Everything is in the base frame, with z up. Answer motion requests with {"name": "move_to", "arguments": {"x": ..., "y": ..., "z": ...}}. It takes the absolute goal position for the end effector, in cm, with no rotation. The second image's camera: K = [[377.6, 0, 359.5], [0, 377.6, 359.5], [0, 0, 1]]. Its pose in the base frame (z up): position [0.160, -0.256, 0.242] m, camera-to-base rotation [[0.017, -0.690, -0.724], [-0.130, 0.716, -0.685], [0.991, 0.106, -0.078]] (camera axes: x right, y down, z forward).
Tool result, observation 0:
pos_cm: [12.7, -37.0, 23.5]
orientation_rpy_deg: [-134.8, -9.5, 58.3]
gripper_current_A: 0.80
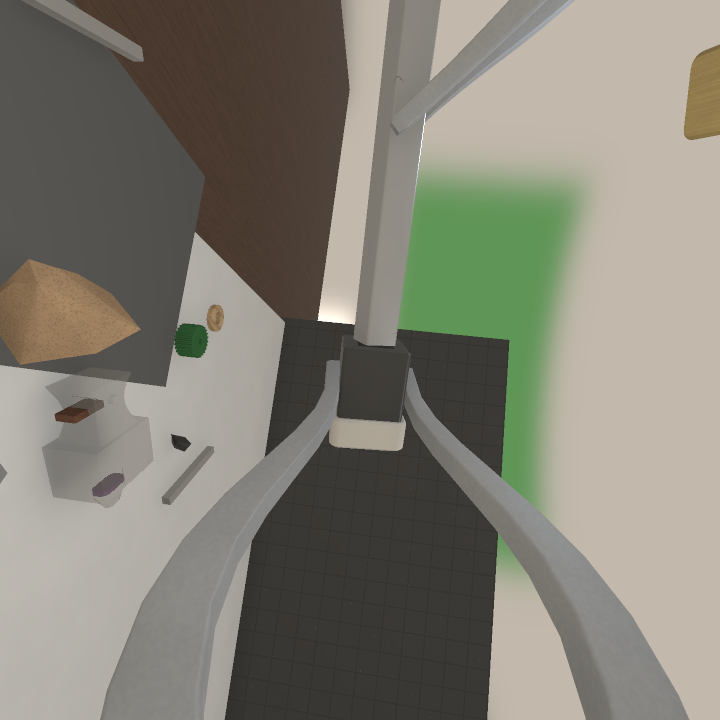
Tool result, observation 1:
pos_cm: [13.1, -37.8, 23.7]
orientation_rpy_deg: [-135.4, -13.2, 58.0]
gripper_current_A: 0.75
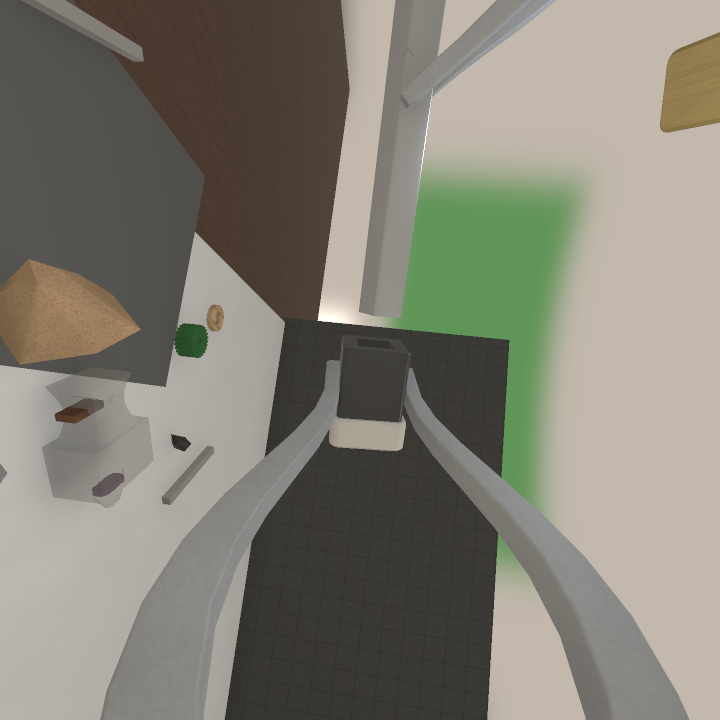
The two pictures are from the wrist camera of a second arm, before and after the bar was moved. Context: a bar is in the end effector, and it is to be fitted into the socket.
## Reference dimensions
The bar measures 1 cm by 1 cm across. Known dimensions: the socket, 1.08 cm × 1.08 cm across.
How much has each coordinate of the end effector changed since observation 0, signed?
[0.4, -0.8, 0.2]

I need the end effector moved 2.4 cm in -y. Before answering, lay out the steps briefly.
Now at [13.1, -37.8, 23.7]
Move by [0.0, -2.4, 0.0]
x: 13.1 + 0.0 = 13.1
y: -37.8 - 2.4 = -40.2
z: 23.7 + 0.0 = 23.7
=> {"name": "move_to", "arguments": {"x": 13.1, "y": -40.2, "z": 23.7}}
